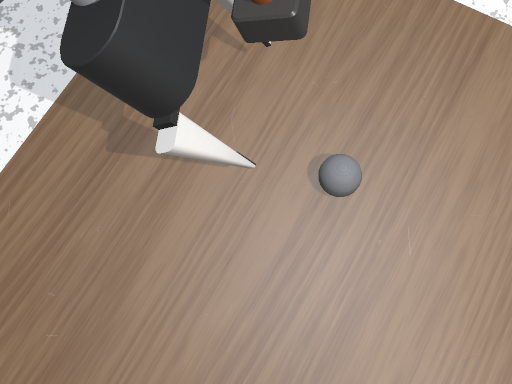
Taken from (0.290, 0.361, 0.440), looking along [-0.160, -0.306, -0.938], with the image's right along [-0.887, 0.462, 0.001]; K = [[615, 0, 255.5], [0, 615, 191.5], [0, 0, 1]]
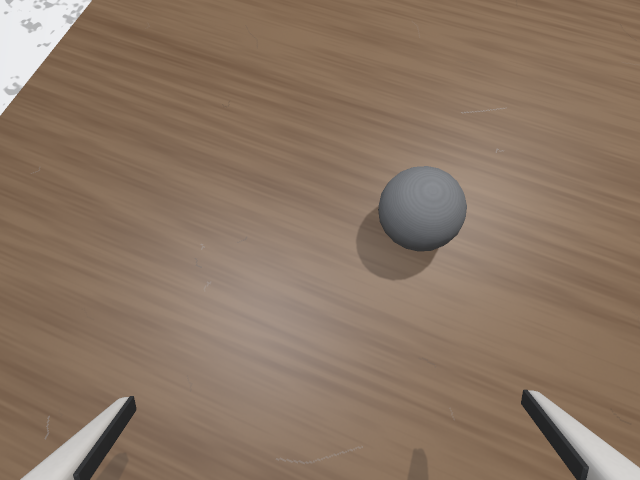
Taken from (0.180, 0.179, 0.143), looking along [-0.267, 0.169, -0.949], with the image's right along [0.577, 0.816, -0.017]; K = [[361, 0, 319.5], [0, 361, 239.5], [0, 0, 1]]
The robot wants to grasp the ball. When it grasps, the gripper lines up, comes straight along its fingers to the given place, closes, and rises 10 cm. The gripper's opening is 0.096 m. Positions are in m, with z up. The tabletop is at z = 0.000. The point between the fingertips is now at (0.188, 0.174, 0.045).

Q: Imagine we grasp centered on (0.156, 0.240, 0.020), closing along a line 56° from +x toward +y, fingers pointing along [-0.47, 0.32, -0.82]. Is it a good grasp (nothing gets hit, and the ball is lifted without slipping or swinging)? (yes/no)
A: yes

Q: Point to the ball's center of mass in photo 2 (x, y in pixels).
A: (421, 209)
